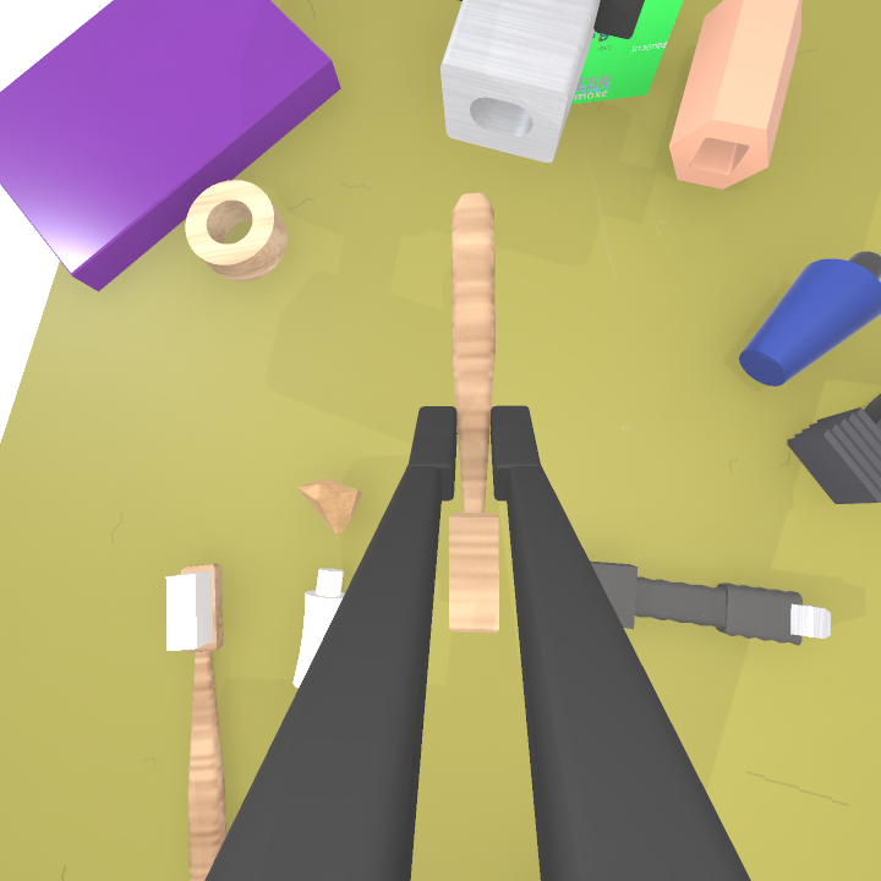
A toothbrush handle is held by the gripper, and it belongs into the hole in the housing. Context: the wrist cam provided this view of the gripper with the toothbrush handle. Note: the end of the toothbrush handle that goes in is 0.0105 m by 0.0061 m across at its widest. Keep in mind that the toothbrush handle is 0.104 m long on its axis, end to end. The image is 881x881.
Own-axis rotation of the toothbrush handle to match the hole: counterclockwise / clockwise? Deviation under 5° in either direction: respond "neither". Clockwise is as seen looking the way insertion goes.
neither
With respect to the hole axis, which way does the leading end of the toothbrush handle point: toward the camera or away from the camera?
away
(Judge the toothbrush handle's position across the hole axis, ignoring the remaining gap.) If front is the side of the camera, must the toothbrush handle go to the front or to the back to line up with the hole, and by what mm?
To the front, 13.1 mm.
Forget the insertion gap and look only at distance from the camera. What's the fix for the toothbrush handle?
Move it toward the camera.
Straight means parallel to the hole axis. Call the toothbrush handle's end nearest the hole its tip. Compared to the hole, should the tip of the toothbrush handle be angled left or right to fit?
Right.
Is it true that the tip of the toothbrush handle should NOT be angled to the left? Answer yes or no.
yes
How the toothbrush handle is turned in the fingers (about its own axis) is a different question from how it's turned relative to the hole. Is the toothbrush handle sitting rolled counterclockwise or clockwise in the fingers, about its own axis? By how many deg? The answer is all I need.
2.6° counterclockwise
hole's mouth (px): (501, 117)
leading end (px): (472, 197)
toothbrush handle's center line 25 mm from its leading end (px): (473, 292)
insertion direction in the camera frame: [0.31, -0.95, 0.04]
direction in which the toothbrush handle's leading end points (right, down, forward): [0.01, -0.99, 0.14]
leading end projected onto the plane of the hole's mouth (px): (488, 151)
